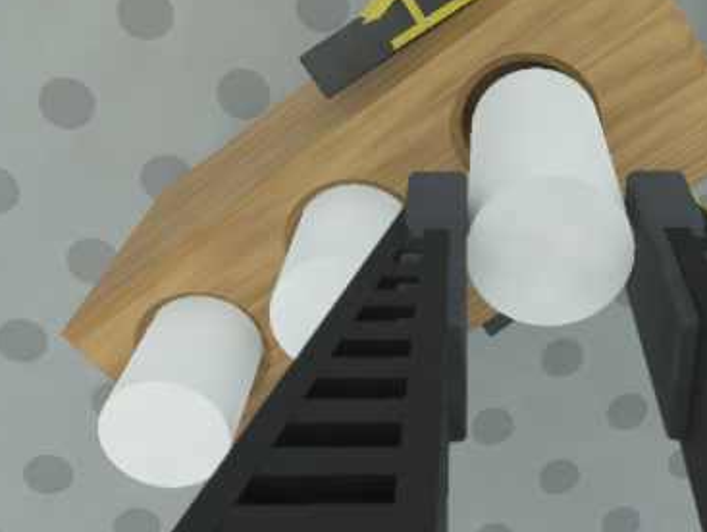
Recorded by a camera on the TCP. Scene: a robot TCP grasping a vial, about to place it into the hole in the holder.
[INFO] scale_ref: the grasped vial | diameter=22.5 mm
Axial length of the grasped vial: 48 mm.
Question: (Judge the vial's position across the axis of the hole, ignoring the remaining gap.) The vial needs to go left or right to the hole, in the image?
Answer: Left
